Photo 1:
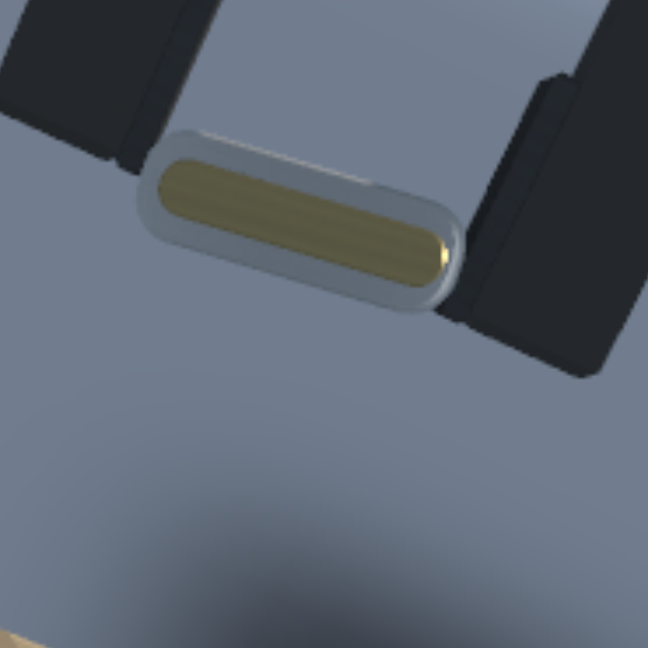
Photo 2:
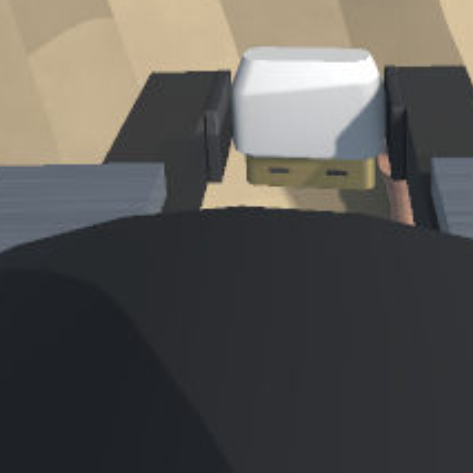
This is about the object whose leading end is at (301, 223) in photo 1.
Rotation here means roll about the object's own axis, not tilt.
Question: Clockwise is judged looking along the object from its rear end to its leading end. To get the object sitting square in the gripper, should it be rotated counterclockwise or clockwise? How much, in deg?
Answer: counterclockwise, 8°
